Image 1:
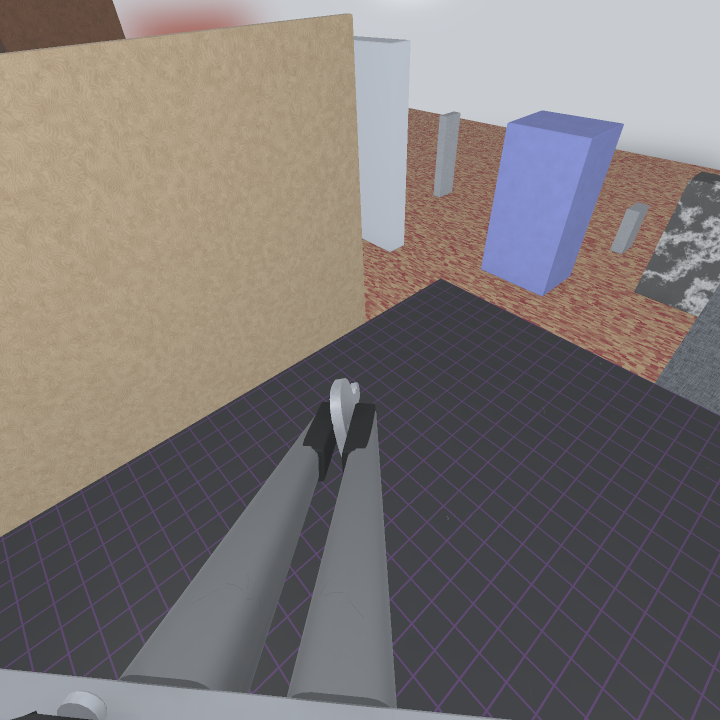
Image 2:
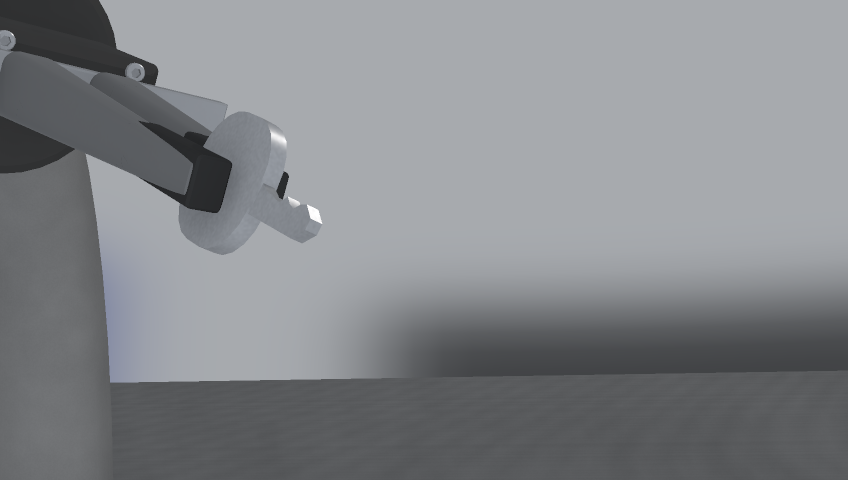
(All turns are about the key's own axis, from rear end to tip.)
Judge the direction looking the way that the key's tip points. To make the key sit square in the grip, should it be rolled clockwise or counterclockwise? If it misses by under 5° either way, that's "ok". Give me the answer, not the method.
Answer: Clockwise
